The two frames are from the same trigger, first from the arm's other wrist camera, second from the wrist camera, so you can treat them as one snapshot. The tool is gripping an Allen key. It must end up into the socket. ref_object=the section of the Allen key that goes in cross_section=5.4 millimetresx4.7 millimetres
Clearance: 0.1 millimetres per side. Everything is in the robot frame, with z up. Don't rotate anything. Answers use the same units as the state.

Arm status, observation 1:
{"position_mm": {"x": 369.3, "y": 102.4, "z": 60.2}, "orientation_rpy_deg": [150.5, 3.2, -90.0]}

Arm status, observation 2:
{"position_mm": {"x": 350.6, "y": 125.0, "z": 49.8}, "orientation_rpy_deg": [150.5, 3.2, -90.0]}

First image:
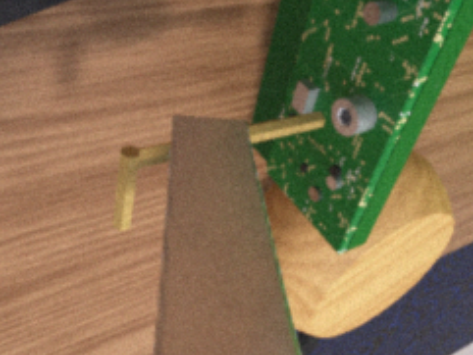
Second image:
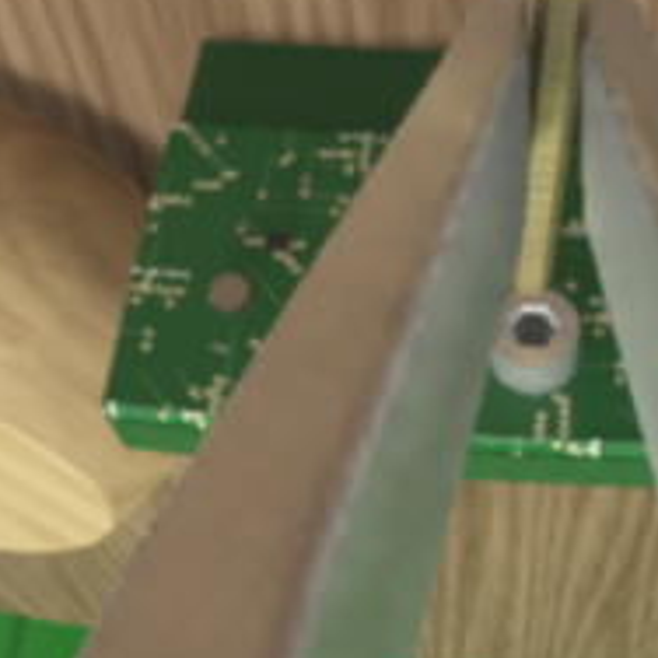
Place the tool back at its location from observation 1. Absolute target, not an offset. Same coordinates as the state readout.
{"x": 369.3, "y": 102.4, "z": 60.2}
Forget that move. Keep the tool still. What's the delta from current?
{"x": 0.0, "y": 0.0, "z": 0.0}
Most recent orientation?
[150.5, 3.2, -90.0]
